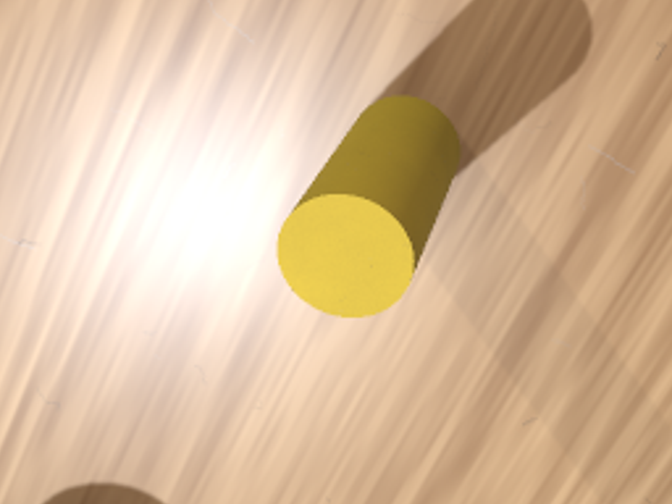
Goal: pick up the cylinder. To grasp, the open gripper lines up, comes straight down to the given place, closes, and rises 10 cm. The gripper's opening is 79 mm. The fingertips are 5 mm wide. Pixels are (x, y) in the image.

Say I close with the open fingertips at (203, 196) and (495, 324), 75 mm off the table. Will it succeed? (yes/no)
yes
